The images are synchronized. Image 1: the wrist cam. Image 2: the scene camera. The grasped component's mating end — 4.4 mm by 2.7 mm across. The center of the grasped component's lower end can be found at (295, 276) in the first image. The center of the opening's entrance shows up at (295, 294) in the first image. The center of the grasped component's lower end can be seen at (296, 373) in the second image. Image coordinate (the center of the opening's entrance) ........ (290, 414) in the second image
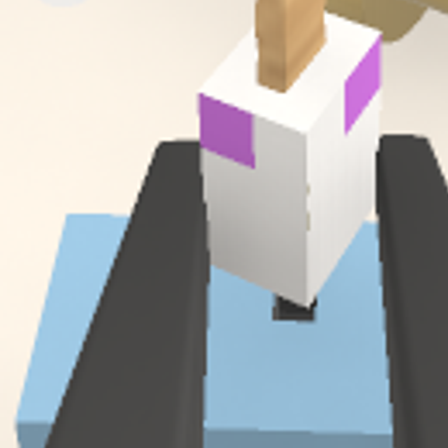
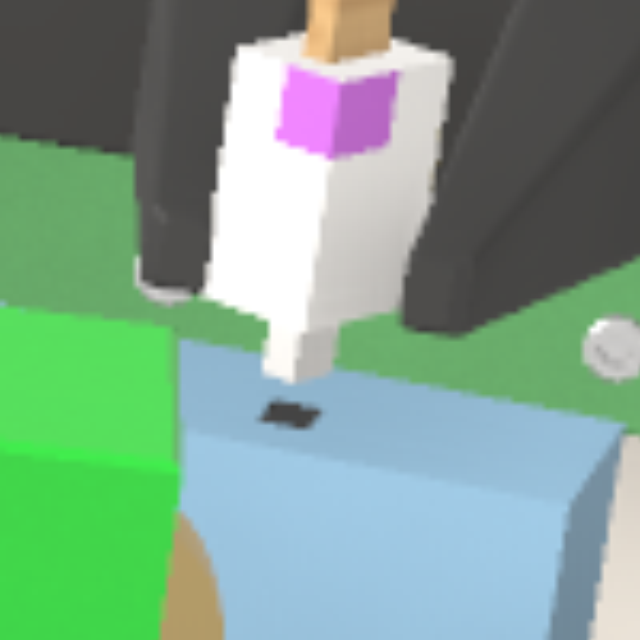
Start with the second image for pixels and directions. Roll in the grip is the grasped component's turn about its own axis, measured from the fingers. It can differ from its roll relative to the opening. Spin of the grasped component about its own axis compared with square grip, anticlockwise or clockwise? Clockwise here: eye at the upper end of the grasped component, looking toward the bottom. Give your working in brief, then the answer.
Across its bottom, its midline runs from (281, 368) to (312, 379)
Square in the fingers, that would run from (277, 370) to (316, 376)
So it's rolled about 30° clockwise
Answer: clockwise
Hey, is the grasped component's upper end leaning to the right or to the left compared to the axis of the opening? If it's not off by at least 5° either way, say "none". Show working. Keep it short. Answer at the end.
Bottom at (296, 373)
20 mm back along its center line: (338, 98)
If it were straight, that would be at (338, 98)
The difference has a component of 0.0 px to the left
At about 14.72 px/mm, that's 0.0 / 14.72 = 0.0 mm
Its upper end leans asin(0.0 / 20) = 0° that way
Answer: none
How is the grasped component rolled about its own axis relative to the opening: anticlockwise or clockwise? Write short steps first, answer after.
Across its bottom, its midline runs from (281, 368) to (312, 379)
Matched to the opening, that would run from (278, 369) to (315, 377)
So it's rolled about 26° clockwise
Answer: clockwise
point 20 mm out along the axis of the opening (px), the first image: (292, 116)
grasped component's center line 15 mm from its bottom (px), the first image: (293, 142)
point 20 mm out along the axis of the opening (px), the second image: (331, 140)
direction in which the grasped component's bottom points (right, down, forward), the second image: [-0.08, 0.93, 0.35]
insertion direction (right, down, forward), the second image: [-0.08, 0.93, 0.35]
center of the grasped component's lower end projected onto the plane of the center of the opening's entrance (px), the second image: (291, 412)
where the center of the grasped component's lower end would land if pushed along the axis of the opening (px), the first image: (296, 300)
